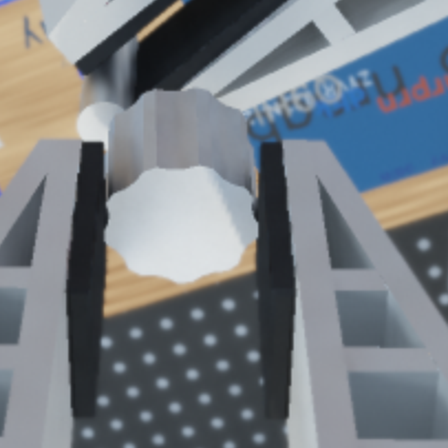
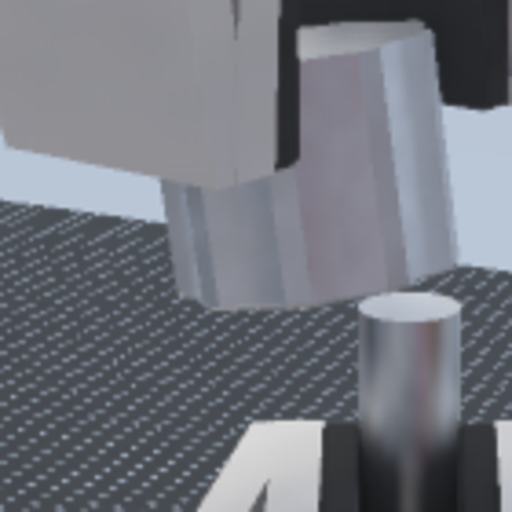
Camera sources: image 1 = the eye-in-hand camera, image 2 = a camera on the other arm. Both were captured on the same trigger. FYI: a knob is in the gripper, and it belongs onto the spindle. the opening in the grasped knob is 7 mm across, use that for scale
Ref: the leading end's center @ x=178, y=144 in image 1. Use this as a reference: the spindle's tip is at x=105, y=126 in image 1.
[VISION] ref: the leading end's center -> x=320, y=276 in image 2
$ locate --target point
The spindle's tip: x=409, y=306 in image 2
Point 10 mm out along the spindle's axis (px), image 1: x=100, y=170
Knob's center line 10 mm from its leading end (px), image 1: x=180, y=200
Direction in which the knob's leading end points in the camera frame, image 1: [-0.02, -0.68, 0.74]
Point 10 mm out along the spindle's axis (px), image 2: x=409, y=156
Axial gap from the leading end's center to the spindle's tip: 4.1 mm
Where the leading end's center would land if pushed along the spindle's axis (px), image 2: x=320, y=339
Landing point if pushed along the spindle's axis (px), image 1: x=179, y=127

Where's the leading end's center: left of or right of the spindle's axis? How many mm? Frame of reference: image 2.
5.7 mm left

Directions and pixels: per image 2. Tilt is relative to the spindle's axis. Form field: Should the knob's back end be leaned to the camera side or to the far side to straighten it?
The back end should be leaned 4° to the camera side.

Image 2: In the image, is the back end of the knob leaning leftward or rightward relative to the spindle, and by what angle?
Leftward, 7°

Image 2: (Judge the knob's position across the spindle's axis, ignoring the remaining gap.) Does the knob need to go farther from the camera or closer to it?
Farther from the camera, by 7.0 mm.

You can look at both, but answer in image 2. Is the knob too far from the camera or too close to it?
Too close to the camera, by 7.0 mm.
